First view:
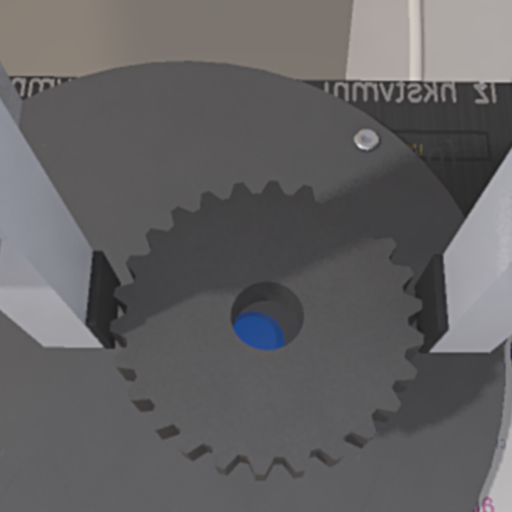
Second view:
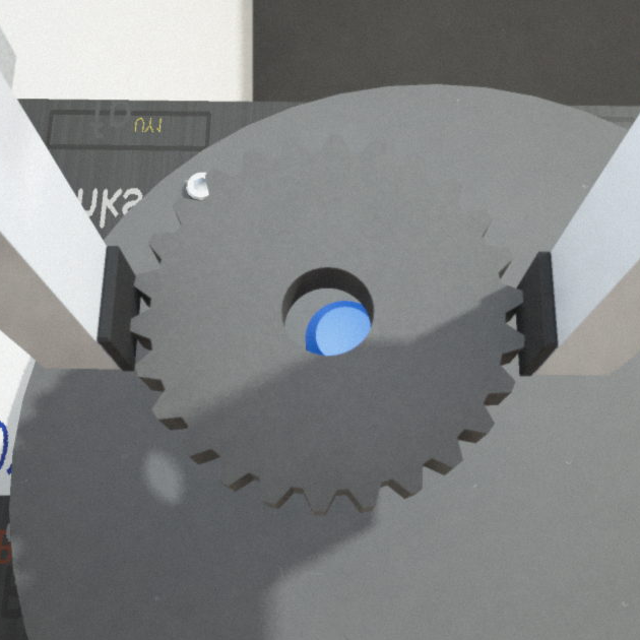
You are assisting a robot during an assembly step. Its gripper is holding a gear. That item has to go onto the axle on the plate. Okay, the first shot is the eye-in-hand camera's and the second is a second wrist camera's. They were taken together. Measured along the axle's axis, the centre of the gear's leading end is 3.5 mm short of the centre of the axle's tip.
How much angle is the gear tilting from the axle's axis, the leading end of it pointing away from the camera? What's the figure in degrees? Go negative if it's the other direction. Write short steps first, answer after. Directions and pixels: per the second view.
Leading end at (327, 329)
10 mm back along its center line: (327, 308)
If it were straight, that would be at (327, 305)
The difference has a component of 2.6 px towards the camera
At about 6.84 px/mm, that's 2.6 / 6.84 = 0.4 mm
Its back end leans asin(0.4 / 10) = 2° that way, so its leading end points away from the camera
Final answer: 2

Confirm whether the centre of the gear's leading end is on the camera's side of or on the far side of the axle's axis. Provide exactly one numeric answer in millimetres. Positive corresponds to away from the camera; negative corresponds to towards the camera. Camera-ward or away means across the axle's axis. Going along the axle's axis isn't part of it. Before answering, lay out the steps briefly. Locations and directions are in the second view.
The second view: leading end at (327, 329), axle at (345, 334)
The first view: leading end at (267, 332), axle at (252, 338)
Let g be the gap along the axis, d the offset away from the second view's camera, and s the offset to the right in the second view
s ≈ -2.8 mm
In the second view it looks 0.7 mm out along the axis: 0.32 g + 0.95 d + 0.03 s = 0.7
In the first view it looks 1.1 mm out along the axis: 0.29 g - 0.95 d + 0.11 s = 1.1
Solving: g = 3.6 mm, d = -0.4 mm
Final answer: -0.4

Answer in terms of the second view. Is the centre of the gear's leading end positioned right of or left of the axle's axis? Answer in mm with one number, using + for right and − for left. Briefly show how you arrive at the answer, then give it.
Leading end at (327, 329), axle at (345, 334)
Gap along the axis ≈ 3.5 mm
Pushed straight on, it lands at (327, 336)
Its miss has a component of 18.1 px left
Scale that way ≈ 6.53 px/mm
Offset = 18.1 / 6.53 = 2.8 mm
Final answer: -2.8
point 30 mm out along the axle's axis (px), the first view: (248, 279)
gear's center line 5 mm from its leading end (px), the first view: (267, 323)
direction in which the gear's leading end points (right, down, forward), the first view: [0.00, 0.34, 0.94]
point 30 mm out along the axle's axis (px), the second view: (352, 253)
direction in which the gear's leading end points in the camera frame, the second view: [0.00, 0.26, 0.96]
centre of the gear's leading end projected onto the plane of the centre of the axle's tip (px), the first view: (266, 337)
